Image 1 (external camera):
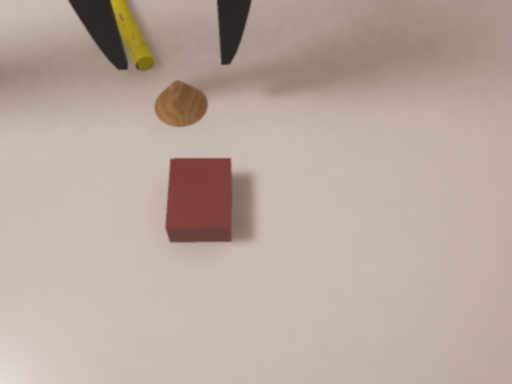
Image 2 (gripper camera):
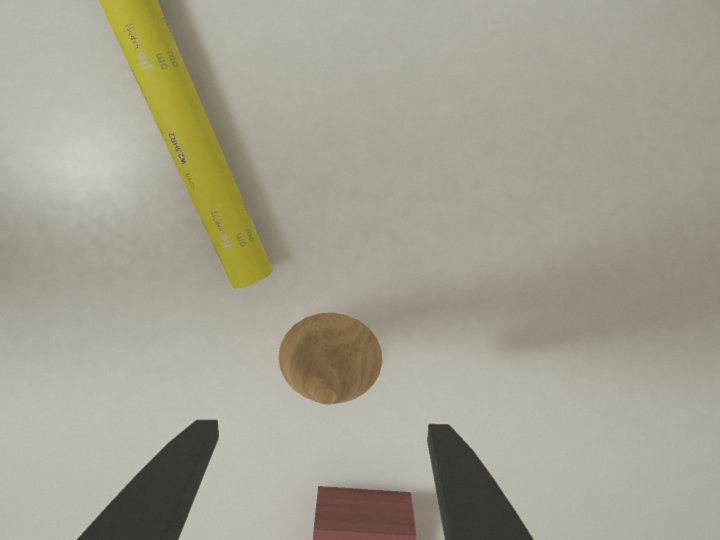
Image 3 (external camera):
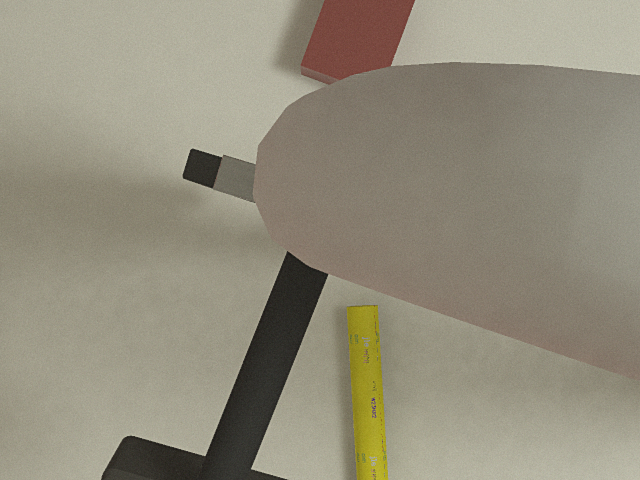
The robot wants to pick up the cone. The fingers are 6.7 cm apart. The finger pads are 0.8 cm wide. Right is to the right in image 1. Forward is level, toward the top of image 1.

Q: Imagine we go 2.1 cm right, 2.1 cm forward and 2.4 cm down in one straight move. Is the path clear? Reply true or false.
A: true
